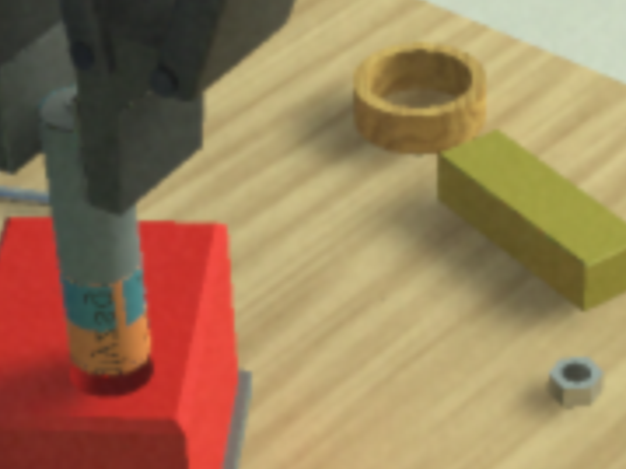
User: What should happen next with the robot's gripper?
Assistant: It's lined up and straight, so slide it straight in.

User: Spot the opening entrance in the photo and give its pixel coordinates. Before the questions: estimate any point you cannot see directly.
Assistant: (111,370)

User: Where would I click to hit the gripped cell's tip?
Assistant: (110,351)

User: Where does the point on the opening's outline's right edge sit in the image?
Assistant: (154,366)

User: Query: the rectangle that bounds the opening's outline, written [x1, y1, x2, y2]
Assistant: [69, 344, 154, 397]

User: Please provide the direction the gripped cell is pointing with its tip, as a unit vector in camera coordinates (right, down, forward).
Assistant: [0.03, 0.70, 0.72]

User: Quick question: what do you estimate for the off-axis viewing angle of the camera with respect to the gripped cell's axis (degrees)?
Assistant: 52 deg

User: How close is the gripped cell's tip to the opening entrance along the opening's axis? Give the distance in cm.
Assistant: 0.42 cm

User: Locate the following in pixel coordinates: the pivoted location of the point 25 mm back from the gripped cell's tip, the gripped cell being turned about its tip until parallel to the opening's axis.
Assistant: (96,234)

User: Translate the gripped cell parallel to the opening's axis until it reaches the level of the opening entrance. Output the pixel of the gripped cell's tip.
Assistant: (112,370)

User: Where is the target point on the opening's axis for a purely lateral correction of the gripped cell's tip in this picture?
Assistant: (109,351)

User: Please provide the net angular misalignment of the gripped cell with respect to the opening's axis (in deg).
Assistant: 0 deg
